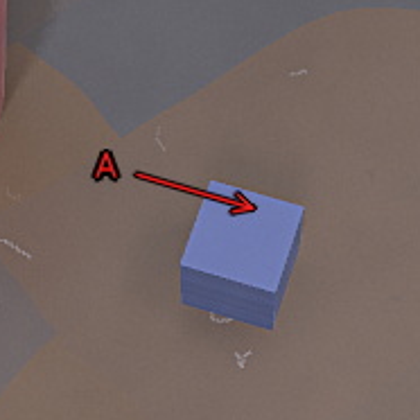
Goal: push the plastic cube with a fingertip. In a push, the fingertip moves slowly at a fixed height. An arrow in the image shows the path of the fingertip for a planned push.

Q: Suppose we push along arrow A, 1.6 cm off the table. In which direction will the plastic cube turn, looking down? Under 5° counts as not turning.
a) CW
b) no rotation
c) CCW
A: a
